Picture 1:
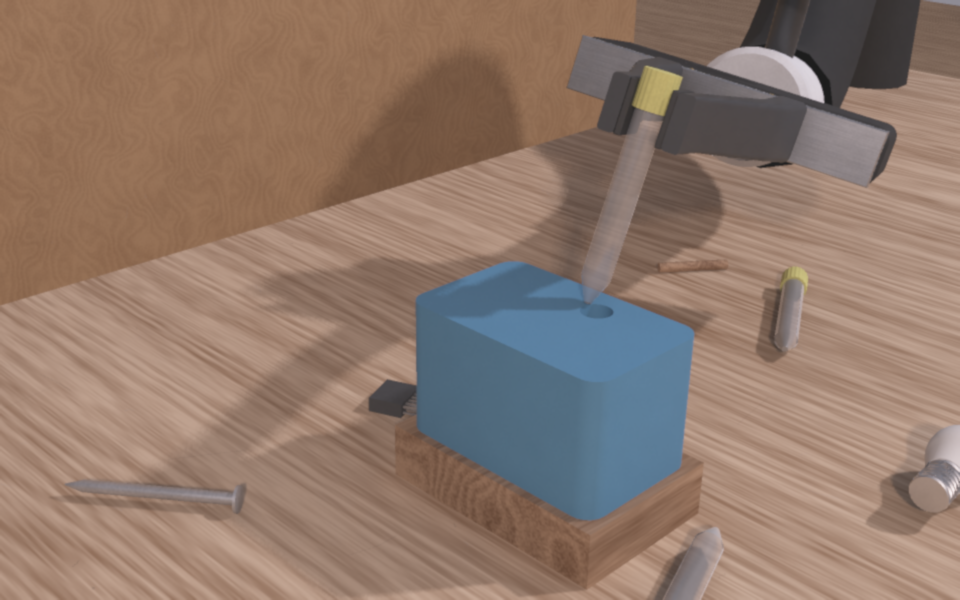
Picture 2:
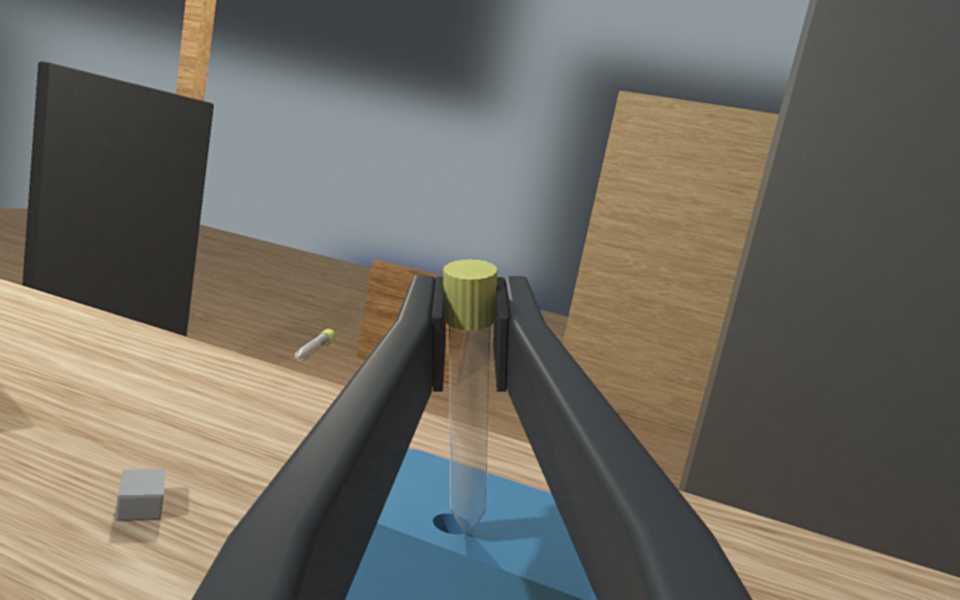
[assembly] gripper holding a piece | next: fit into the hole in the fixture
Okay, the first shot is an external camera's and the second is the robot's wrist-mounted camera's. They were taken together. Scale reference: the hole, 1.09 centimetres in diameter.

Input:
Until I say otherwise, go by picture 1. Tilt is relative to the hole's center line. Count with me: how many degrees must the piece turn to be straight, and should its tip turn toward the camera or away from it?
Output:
10 degrees, away from the camera.
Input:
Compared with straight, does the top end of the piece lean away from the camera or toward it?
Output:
away
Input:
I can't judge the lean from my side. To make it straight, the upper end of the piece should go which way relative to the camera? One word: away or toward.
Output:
toward
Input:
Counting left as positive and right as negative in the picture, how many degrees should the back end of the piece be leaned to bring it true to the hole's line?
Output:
14°
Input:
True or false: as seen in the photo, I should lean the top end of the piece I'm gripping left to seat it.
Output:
True
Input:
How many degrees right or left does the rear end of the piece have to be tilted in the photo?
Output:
14° left.
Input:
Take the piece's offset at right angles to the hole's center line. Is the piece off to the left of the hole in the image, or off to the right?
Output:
It's off to the left.
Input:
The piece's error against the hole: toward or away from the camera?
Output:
Away
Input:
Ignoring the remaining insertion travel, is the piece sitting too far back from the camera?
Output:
Yes.
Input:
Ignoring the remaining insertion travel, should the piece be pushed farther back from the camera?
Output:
No.
